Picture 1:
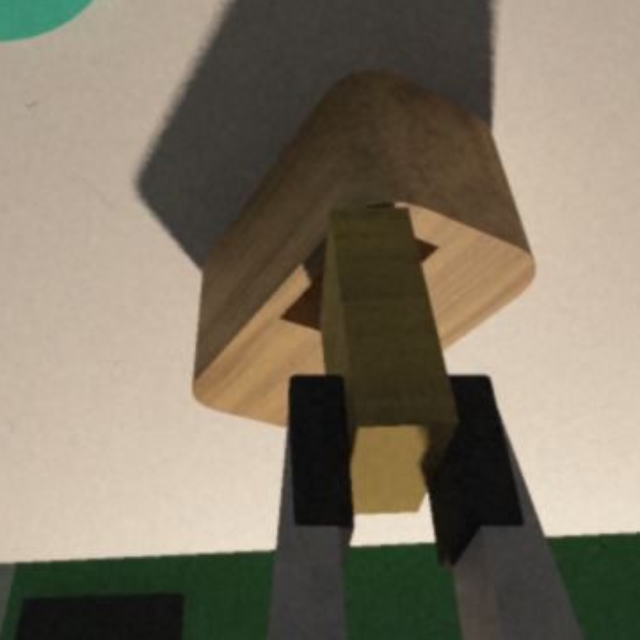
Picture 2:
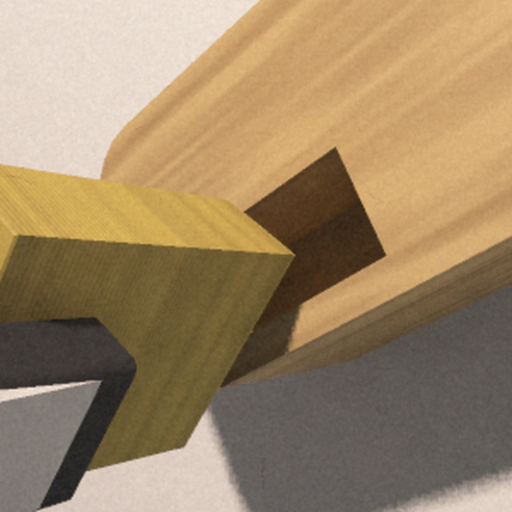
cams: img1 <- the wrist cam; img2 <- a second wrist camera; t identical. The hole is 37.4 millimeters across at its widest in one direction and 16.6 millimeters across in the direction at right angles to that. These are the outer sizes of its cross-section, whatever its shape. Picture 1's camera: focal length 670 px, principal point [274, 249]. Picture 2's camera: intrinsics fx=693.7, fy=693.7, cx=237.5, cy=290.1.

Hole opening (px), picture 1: [353, 285]
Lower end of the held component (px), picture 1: [359, 268]
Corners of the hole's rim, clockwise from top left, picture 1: [371, 220], [440, 247], [339, 337], [278, 318]
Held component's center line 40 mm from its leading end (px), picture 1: [390, 462]
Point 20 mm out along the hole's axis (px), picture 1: [361, 366]
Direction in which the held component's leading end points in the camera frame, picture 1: [-0.04, -0.76, 0.65]
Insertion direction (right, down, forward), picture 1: [0.00, -0.76, 0.65]
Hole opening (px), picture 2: [258, 265]
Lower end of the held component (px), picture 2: [207, 327]
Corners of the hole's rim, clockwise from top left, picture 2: [157, 272], [335, 146], [386, 255], [192, 366]
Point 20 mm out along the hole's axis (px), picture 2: [162, 263]
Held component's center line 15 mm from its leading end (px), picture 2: [130, 331]
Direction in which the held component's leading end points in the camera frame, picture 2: [0.64, 0.00, 0.77]
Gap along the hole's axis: 4 mm
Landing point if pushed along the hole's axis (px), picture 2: [226, 325]
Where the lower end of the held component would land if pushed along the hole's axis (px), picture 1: [357, 252]

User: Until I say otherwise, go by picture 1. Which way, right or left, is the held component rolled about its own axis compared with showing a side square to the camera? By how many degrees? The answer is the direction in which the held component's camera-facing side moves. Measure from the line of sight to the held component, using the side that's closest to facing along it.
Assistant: Right, 11.1 degrees

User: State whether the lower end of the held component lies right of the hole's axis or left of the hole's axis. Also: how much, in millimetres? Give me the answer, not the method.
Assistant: Right, 1 mm

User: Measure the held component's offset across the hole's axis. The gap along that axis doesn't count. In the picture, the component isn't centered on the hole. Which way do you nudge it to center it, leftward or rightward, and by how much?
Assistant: Leftward, 1 mm

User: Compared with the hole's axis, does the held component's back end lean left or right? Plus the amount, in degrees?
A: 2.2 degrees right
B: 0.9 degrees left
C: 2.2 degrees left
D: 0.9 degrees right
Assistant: A

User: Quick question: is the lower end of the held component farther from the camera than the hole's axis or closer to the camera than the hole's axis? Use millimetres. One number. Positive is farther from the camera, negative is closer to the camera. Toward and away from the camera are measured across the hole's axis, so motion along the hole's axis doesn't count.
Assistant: -11

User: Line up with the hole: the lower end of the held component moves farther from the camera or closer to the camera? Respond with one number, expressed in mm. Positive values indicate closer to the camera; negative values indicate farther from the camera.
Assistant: -11

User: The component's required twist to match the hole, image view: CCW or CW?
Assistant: CW

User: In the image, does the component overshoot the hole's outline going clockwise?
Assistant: No.

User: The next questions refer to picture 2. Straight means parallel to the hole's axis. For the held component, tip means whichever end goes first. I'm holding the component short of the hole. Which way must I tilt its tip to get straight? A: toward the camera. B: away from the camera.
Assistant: B

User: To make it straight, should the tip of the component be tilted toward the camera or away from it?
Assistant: The tip should be tilted 1.8° away from the camera.

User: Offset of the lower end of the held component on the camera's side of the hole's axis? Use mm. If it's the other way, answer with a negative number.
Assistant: -7

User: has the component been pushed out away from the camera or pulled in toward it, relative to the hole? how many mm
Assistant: pushed out away from the camera, 7 mm
